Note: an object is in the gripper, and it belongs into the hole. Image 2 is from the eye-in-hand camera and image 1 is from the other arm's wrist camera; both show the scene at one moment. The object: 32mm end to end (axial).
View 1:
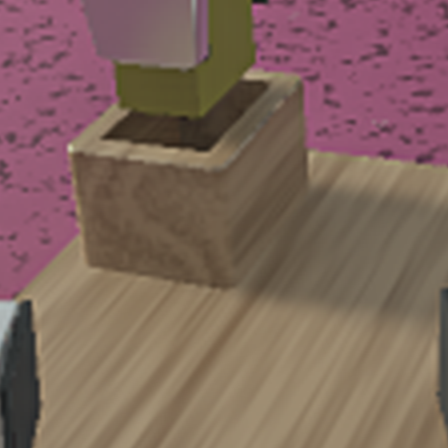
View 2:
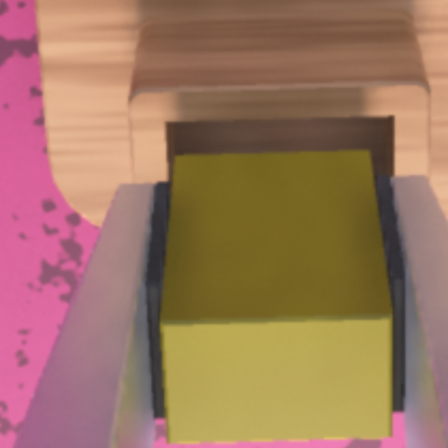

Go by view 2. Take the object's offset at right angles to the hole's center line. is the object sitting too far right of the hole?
no

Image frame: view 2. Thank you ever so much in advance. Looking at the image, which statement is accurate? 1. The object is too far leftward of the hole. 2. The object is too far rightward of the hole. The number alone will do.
1
